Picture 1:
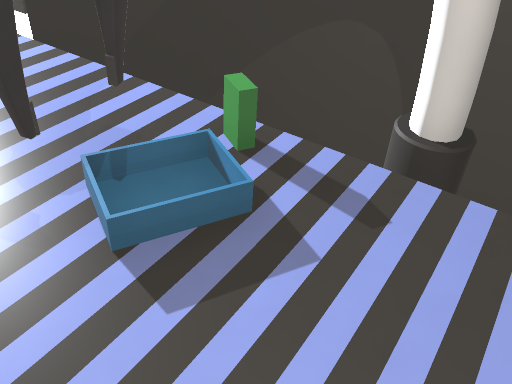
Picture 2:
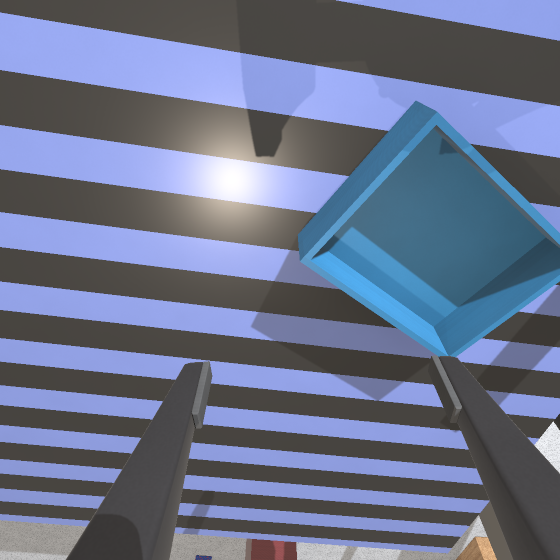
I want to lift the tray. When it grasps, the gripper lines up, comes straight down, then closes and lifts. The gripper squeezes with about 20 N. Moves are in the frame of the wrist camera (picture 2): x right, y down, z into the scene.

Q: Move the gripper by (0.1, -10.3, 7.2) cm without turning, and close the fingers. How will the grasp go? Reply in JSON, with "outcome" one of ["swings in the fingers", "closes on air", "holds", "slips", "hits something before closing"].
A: {"outcome": "hits something before closing"}
